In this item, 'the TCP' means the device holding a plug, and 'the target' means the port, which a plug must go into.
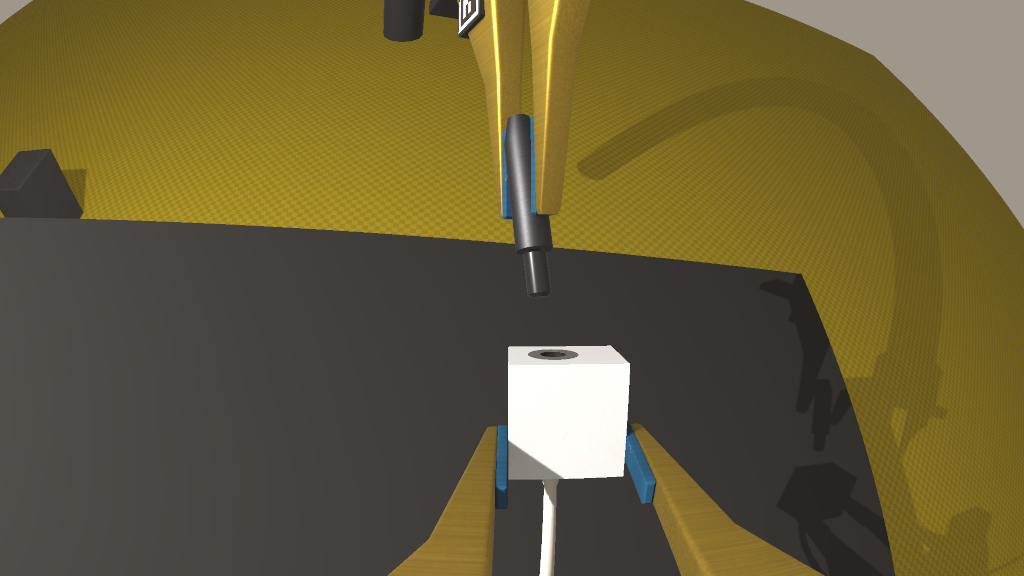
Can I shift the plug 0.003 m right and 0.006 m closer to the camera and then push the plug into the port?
Not yet. Tilt the plug's rear end 7 degrees right and 12 degrees closer to the camera, pivoting on its tip. Then make that move, and guide it straight in.

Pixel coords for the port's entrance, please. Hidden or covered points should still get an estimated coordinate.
(553, 354)

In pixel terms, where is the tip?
(539, 297)

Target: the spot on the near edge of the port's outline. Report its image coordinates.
(553, 357)

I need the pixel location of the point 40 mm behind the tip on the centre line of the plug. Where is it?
(520, 137)

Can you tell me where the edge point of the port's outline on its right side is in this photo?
(566, 354)

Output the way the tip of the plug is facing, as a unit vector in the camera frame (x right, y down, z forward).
[0.10, 0.98, -0.15]

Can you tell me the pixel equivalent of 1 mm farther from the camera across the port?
0.9

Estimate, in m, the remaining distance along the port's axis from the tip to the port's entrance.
0.012 m

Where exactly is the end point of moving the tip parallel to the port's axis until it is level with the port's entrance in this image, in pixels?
(539, 348)
